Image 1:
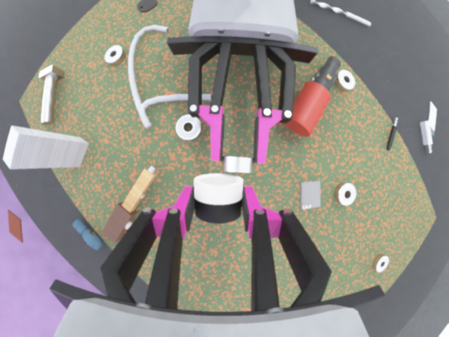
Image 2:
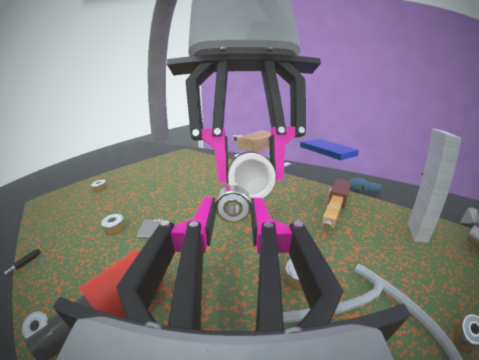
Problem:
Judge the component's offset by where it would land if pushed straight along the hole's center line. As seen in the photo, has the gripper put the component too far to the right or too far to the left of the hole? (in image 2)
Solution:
It has put it too far to the left.
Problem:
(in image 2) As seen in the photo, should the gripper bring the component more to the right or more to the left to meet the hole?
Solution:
It should bring it more to the right.
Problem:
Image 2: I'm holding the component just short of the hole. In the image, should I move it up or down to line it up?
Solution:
up
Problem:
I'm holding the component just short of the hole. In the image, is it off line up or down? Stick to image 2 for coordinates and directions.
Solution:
down
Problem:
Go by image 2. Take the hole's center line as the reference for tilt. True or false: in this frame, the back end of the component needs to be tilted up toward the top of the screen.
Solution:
True
